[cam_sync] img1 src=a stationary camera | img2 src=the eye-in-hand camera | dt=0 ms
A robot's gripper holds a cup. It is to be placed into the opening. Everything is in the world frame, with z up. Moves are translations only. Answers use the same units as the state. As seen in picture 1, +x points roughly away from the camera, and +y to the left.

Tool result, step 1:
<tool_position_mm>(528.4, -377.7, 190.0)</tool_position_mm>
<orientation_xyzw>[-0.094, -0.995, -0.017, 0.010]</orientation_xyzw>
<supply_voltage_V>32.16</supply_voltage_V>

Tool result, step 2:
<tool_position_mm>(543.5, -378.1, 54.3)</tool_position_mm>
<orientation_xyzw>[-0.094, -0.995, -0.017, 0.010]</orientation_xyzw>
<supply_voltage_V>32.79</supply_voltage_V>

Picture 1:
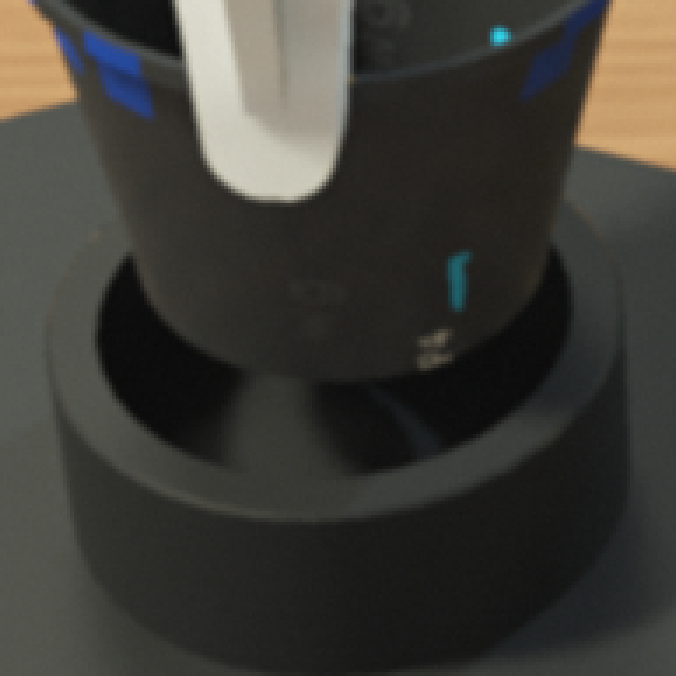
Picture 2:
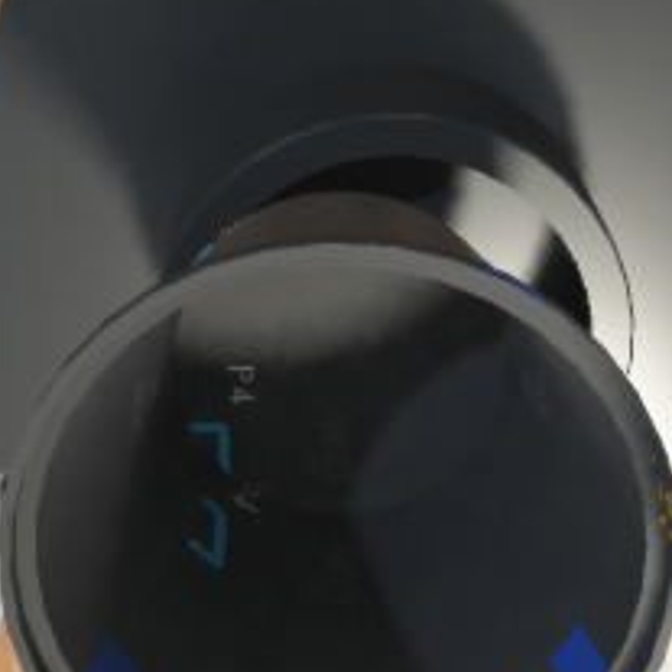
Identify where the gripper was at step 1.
(528.4, -377.7, 190.0)
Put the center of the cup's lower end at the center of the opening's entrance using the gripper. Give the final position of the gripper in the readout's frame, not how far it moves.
(538.1, -377.0, 51.5)
